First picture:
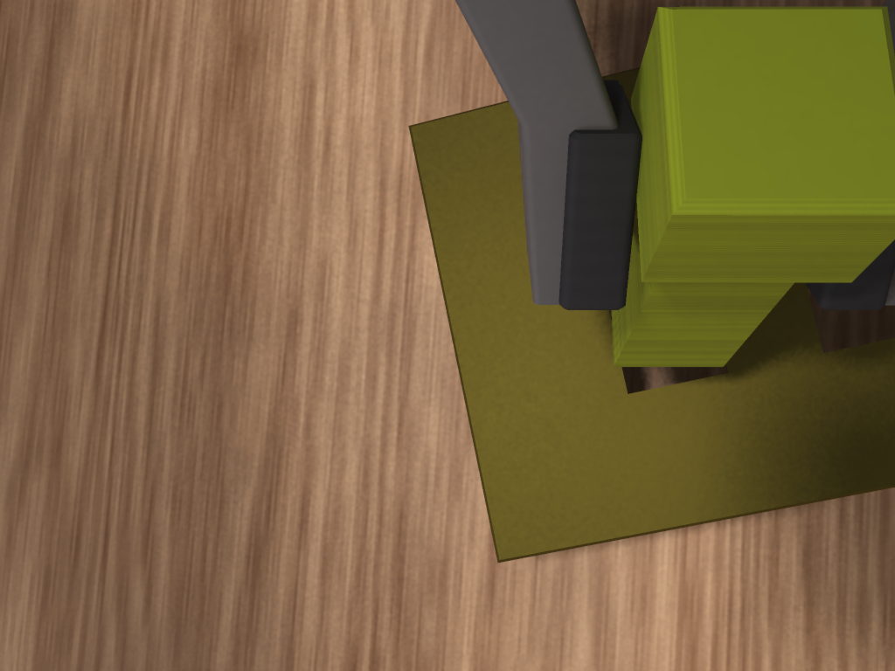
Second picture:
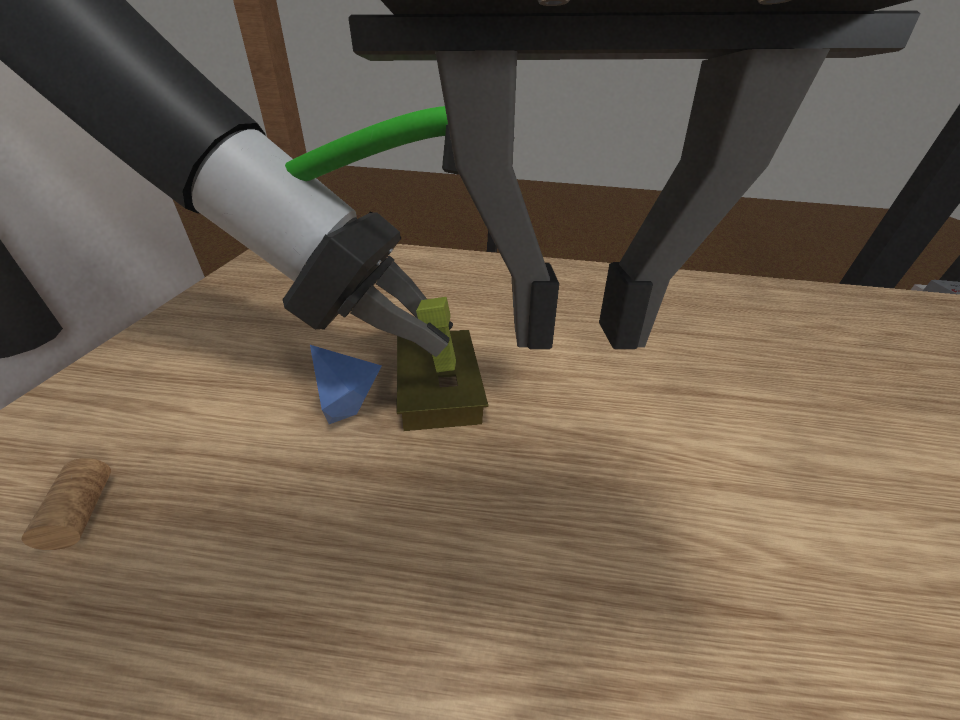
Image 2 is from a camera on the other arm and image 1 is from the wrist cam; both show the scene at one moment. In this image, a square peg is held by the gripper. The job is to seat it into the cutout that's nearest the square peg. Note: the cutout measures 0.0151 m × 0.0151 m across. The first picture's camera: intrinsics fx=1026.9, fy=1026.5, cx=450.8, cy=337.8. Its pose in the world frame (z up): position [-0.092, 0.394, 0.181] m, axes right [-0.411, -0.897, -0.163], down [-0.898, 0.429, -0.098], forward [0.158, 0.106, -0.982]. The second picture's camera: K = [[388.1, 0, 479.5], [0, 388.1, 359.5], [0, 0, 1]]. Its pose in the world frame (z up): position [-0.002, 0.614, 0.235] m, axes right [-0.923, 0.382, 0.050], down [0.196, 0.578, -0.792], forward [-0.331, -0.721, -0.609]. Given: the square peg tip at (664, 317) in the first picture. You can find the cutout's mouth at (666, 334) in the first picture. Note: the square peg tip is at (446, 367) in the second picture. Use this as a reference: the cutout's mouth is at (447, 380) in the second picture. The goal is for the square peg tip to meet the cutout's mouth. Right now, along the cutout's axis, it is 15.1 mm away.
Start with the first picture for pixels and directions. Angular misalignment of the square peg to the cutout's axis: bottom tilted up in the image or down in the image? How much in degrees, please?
Down, 12 degrees
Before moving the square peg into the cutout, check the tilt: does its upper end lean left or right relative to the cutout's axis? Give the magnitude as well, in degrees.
Right, 9 degrees
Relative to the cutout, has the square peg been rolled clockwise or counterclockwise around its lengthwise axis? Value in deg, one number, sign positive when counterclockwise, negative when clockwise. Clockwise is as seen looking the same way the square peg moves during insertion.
-11
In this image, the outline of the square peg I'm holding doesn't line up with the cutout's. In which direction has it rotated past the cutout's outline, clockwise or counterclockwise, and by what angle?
Clockwise, 11°.
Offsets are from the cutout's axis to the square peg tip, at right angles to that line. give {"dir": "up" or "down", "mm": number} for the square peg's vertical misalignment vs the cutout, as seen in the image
{"dir": "up", "mm": 0.9}
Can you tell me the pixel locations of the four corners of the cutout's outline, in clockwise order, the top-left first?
(606, 297), (705, 275), (728, 372), (627, 394)
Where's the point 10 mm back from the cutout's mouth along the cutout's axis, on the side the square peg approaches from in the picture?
(669, 327)
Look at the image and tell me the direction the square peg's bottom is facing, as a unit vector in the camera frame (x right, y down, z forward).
[0.01, 0.31, 0.95]
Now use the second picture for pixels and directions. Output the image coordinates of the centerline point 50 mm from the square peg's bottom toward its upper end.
(433, 309)
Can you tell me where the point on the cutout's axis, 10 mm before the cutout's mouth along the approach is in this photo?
(447, 371)
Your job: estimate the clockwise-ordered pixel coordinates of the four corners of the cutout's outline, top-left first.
(438, 375), (455, 374), (458, 386), (439, 387)
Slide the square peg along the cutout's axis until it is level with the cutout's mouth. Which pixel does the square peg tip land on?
(446, 381)
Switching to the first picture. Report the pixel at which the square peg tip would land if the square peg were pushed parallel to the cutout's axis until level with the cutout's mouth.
(660, 328)
